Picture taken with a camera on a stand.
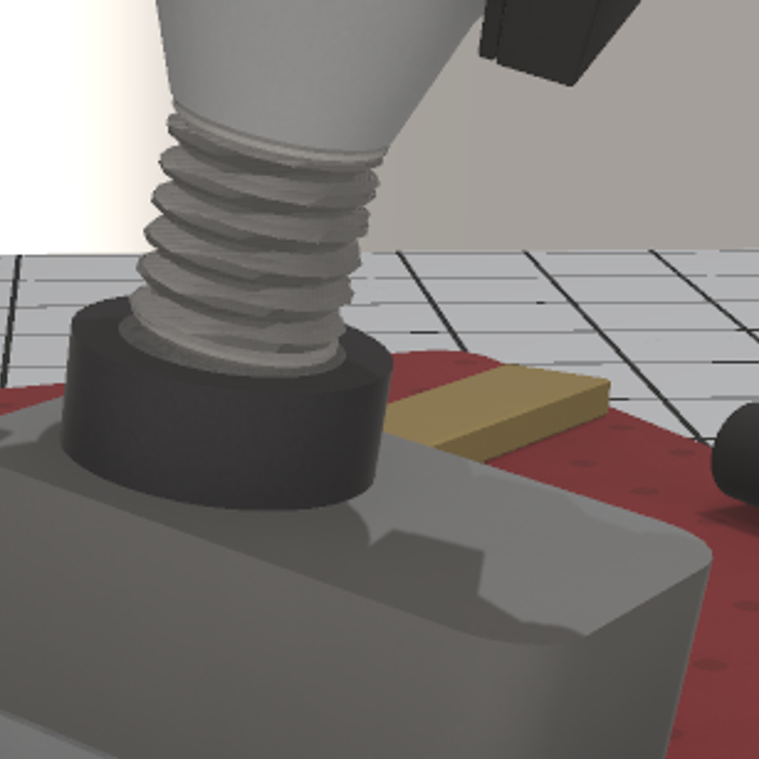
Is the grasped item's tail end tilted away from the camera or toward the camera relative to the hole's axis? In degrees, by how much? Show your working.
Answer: If it were straight, the grasped item would be seen about 74° from end-on
It's seen about 72° from end-on
Its tail end leans 74 - 72 = 2° toward the camera, so its leading end points away from the camera
Answer: toward, 2°

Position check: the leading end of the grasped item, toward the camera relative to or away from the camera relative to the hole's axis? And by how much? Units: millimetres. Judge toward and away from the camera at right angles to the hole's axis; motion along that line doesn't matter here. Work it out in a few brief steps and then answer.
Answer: Leading end at (233, 331), hole at (232, 340)
Gap along the axis ≈ 1.3 mm
Pushed straight in, it lands at (232, 341)
Its miss has a component of 1.4 px toward the camera
Scale that way ≈ 2.38 px/mm
Offset = 1.4 / 2.38 = 0.6 mm
Answer: toward, 0.6 mm

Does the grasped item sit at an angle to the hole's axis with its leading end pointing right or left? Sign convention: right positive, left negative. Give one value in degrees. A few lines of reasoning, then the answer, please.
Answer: Leading end at (233, 331)
30 mm back along its center line: (290, 77)
If it were straight, that would be at (268, 70)
The difference has a component of 23.0 px right
At about 8.89 px/mm, that's 23.0 / 8.89 = 2.6 mm
Its tail end leans asin(2.6 / 30) = 5° that way, so its leading end points left
Answer: -5
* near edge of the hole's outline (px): (227, 374)
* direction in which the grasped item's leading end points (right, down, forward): [-0.19, 0.84, 0.52]
